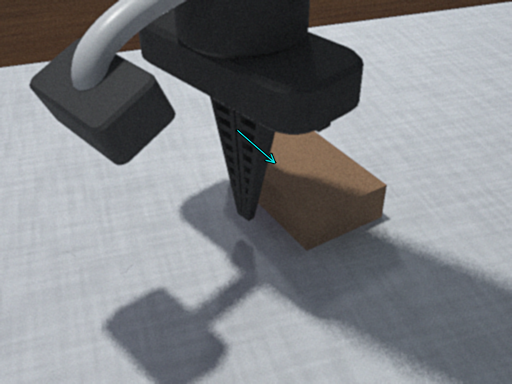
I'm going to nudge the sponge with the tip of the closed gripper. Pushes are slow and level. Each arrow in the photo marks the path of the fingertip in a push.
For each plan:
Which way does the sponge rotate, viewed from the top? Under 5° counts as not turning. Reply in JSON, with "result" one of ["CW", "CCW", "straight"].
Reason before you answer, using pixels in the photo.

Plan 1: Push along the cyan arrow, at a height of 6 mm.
Center of mass: (303, 180)
Path: (237, 130) to (274, 162)
The line of the push goes through the center of mass.
That leaves almost no lever to turn it.
Answer: {"result": "straight"}
